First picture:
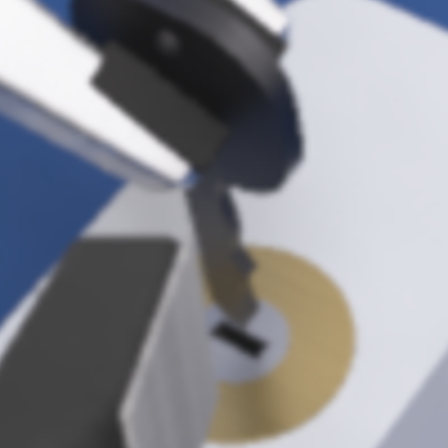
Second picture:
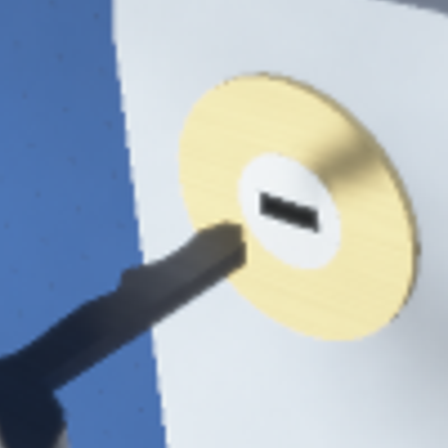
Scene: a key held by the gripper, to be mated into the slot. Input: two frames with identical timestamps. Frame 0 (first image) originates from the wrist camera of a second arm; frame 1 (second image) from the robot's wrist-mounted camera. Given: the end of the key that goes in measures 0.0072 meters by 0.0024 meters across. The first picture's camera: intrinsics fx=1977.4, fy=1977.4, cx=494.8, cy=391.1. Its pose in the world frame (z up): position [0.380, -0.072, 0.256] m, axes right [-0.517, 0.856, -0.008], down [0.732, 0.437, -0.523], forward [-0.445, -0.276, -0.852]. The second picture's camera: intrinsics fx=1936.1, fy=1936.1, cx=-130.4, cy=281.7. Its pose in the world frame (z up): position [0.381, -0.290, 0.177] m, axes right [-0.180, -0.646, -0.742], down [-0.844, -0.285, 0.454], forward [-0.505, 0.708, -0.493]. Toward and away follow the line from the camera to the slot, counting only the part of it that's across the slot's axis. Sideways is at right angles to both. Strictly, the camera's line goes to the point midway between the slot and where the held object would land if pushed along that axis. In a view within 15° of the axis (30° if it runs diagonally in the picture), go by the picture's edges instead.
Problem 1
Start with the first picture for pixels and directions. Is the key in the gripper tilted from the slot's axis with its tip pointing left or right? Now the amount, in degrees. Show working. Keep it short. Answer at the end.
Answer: Tip at (243, 318)
50 mm back along its center line: (182, 61)
If it were straight, that would be at (187, 54)
The difference has a component of 6.7 px left
At about 9.6 px/mm, that's 6.7 / 9.6 = 0.7 mm
Its tail end leans asin(0.7 / 50) = 1° that way, so its tip points right
Answer: right, 1 deg
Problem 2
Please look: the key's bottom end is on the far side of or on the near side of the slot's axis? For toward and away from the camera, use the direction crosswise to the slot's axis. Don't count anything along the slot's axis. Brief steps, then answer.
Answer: The first picture: tip at (243, 318), slot at (239, 339)
The second picture: tip at (236, 233), slot at (289, 212)
Let g be the gap along the axis, d the offset away from the first picture's camera, and s the offset to the right in the first picture
s ≈ 1.1 mm
In the first picture it looks 2.4 mm out along the axis: 0.56 g + 0.83 d = 2.4
In the second picture it looks 5.6 mm out along the axis: 0.76 g - 0.04 d + 0.65 s = 5.6
Solving: g = 6.4 mm, d = -1.4 mm
Answer: near side
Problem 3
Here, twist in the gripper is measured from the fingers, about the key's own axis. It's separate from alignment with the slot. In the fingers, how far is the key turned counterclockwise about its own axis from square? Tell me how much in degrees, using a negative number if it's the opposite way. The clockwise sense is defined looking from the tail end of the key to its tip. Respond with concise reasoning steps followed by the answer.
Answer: Across its tip, its midline runs from (238, 325) to (248, 312)
Square in the fingers, that would run from (237, 325) to (248, 312)
So it's rolled about 0°
Answer: 0
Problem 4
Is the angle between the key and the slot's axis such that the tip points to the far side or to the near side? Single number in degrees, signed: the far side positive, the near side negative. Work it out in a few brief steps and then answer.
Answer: Tip at (243, 318)
50 mm back along its center line: (182, 61)
If it were straight, that would be at (187, 54)
The difference has a component of 5.6 px to the near side
At about 7.22 px/mm, that's 5.6 / 7.22 = 0.8 mm
Its tail end leans asin(0.8 / 50) = 1° that way, so its tip points to the far side
Answer: 1
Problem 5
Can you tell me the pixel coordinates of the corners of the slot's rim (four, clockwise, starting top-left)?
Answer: (221, 318), (270, 344), (257, 360), (208, 334)
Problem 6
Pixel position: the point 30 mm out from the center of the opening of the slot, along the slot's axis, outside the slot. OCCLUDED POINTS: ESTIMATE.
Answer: (208, 199)
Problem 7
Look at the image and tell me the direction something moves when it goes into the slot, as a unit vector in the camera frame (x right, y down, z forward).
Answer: [0.01, 0.52, 0.85]
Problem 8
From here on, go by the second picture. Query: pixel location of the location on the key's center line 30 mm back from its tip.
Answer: (30, 366)
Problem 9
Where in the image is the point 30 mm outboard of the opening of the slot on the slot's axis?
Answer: (91, 348)
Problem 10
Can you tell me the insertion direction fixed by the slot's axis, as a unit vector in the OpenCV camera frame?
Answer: [0.74, -0.45, 0.49]
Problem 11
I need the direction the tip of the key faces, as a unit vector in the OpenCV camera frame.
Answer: [0.75, -0.44, 0.50]
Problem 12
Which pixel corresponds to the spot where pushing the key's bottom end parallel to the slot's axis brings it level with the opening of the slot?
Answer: (276, 206)
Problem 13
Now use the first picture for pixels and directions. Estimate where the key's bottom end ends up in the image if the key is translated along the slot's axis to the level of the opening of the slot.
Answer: (249, 346)
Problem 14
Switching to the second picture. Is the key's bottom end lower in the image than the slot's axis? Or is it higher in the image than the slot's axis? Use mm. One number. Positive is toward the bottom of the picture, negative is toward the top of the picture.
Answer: -1.3
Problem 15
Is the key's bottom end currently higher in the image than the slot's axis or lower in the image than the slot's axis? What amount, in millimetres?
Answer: higher, 1.3 mm
